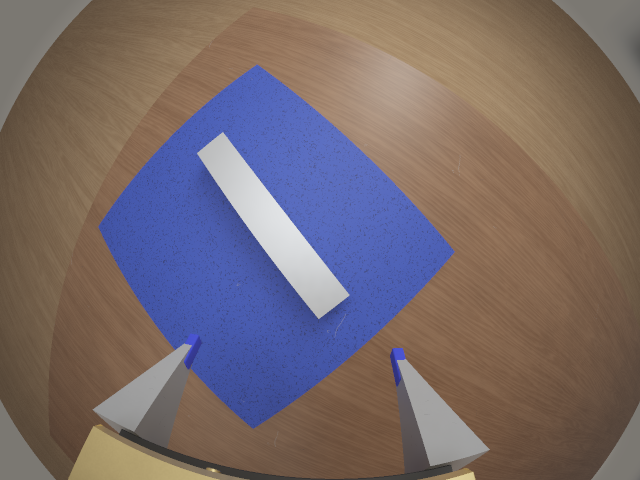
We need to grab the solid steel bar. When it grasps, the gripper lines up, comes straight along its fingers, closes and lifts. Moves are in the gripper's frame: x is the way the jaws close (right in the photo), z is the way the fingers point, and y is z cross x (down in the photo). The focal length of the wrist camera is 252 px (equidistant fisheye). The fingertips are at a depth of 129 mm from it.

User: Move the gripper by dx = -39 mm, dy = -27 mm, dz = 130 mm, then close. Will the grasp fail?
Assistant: Yes
